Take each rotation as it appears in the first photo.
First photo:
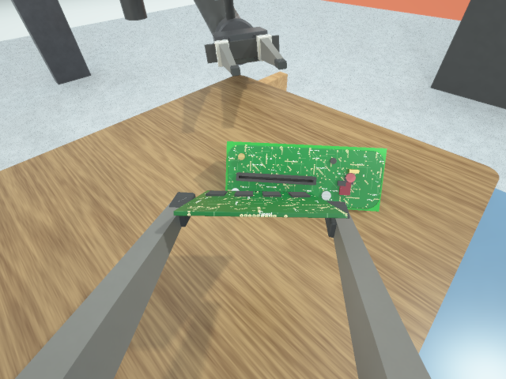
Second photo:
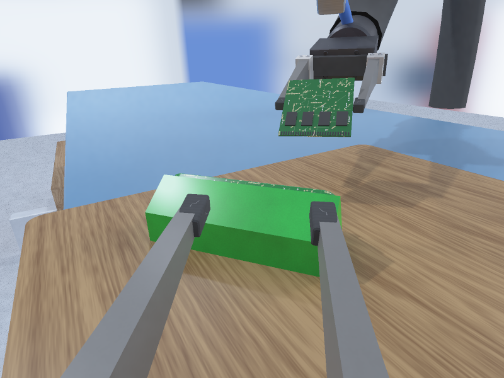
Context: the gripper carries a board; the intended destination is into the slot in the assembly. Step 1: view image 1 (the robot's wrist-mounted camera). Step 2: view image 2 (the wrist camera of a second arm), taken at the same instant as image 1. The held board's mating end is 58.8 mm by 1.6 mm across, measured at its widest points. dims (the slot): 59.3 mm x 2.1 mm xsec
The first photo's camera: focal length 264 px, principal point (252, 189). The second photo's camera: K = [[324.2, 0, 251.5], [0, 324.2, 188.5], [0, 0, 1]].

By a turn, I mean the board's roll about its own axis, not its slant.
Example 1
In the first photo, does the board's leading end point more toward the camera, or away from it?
Away
